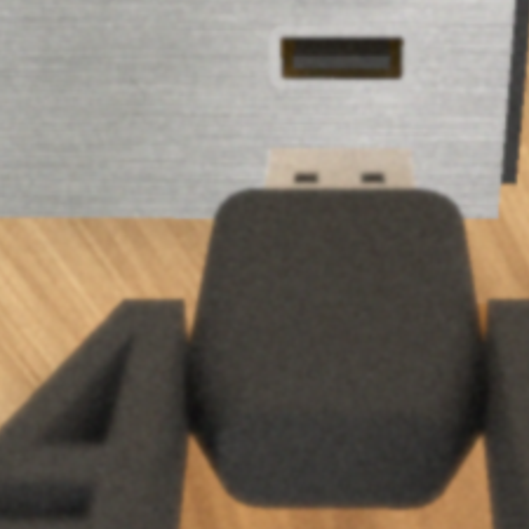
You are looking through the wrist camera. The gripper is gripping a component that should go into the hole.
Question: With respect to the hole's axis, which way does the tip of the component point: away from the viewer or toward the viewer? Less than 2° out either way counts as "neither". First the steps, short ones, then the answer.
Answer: Tip at (340, 170)
30 mm back along its center line: (336, 385)
If it were straight, that would be at (338, 409)
The difference has a component of 22.9 px toward the viewer
At about 12.1 px/mm, that's 22.9 / 12.1 = 1.9 mm
Its rear end leans asin(1.9 / 30) = 4° that way, so its tip points away from the viewer
=> away
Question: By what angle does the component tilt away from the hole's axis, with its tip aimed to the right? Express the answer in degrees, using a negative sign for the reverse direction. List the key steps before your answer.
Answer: Tip at (340, 170)
30 mm back along its center line: (336, 385)
If it were straight, that would be at (338, 409)
The difference has a component of 2.9 px to the left
At about 15.73 px/mm, that's 2.9 / 15.73 = 0.2 mm
Its rear end leans asin(0.2 / 30) = 0° that way
=> 0
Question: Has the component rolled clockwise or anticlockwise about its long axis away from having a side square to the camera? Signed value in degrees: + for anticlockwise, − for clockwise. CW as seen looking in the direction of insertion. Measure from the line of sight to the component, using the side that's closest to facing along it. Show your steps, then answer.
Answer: Across its tip, its midline runs from (269, 170) to (411, 171)
Square to the camera, that would run from (269, 169) to (411, 172)
So it's rolled about 1° anticlockwise
=> 1
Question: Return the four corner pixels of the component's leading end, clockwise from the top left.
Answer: (268, 146), (412, 147), (410, 194), (269, 193)
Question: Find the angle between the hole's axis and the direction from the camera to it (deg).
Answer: 25°
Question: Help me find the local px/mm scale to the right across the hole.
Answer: 10.0
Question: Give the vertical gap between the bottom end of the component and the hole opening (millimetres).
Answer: 22.3 mm
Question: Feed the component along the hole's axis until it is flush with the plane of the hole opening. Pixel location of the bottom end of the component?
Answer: (340, 57)
